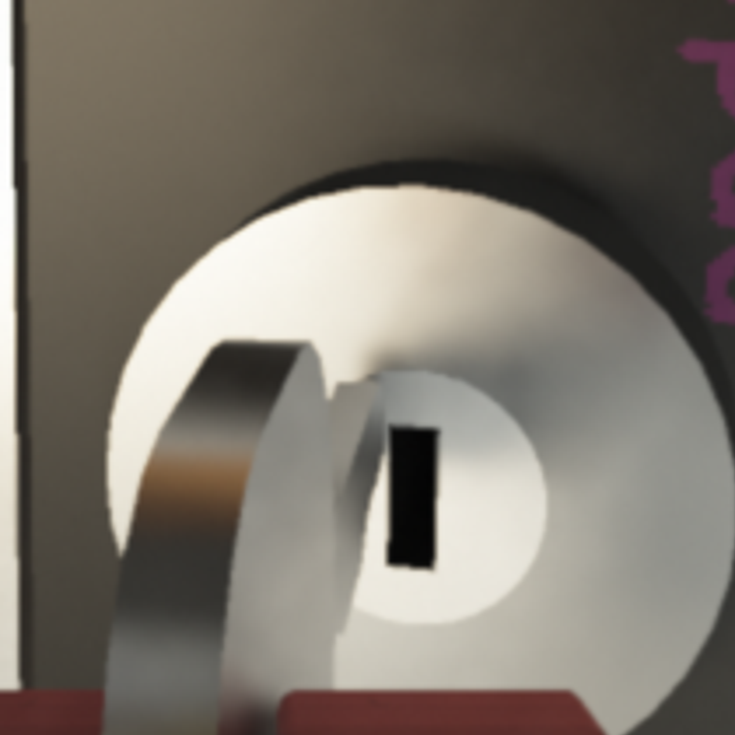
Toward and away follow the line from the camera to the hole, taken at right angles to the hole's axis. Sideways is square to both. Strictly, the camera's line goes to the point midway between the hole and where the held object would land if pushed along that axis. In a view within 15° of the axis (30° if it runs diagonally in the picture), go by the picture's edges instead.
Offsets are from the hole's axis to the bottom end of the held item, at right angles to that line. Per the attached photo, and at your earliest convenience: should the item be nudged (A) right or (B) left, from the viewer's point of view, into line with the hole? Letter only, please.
A

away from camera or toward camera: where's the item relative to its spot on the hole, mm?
toward camera, 1.8 mm

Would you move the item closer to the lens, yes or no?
No

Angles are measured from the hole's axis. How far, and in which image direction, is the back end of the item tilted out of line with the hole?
4° to the right

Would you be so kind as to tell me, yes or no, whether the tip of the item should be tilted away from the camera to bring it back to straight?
No
